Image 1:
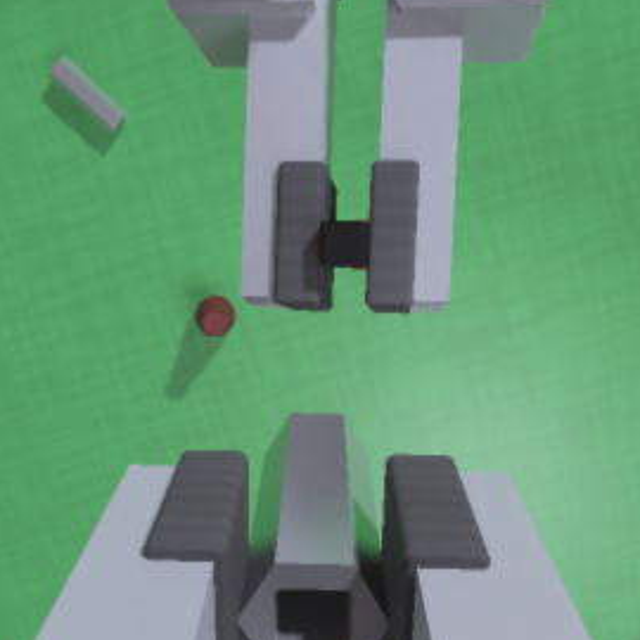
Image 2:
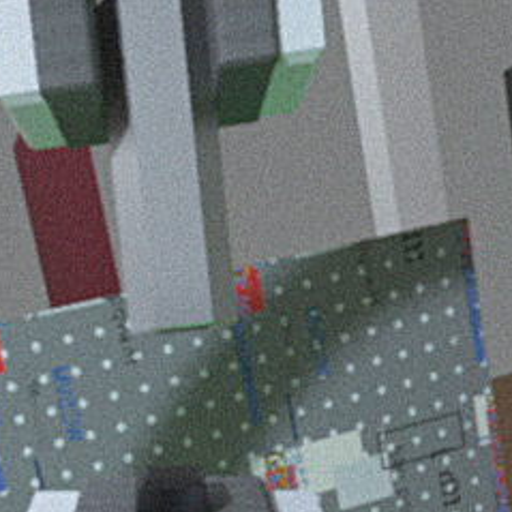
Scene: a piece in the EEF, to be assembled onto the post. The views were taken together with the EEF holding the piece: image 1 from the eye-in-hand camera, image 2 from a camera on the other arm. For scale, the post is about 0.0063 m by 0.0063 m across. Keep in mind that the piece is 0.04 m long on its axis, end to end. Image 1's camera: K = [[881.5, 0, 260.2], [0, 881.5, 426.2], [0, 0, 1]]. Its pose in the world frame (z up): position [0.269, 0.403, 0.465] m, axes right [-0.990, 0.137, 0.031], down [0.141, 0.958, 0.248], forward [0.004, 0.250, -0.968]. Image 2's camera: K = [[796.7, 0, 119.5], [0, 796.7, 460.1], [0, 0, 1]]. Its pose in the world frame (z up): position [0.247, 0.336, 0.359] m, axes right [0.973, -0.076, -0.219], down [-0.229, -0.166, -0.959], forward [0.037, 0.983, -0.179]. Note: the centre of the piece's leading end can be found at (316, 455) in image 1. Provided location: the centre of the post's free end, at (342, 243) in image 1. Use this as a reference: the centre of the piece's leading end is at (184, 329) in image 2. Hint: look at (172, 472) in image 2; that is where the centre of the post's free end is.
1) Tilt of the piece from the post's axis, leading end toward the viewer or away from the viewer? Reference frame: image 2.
Toward
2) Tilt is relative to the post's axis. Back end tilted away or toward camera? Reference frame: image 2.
away
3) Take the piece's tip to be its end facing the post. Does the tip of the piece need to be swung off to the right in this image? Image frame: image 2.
No.
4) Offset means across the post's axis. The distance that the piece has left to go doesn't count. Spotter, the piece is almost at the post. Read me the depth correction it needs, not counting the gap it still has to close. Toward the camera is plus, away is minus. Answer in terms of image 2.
+27.0 mm
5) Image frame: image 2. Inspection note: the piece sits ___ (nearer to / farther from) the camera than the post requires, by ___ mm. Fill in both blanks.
Farther from, 27.0 mm
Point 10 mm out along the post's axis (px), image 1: (335, 243)
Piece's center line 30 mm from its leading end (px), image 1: (314, 568)
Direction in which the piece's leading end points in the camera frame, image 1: [0.07, -0.34, 0.94]
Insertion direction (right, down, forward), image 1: [0.17, -0.20, 0.97]
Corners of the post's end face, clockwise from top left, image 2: (146, 465), (199, 465), (201, 479), (144, 479)
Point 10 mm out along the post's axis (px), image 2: (172, 368)
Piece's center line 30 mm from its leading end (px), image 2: (157, 83)
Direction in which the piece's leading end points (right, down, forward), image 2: [0.12, 0.99, 0.09]
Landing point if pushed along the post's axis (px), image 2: (184, 418)
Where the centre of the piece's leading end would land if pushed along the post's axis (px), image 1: (325, 436)
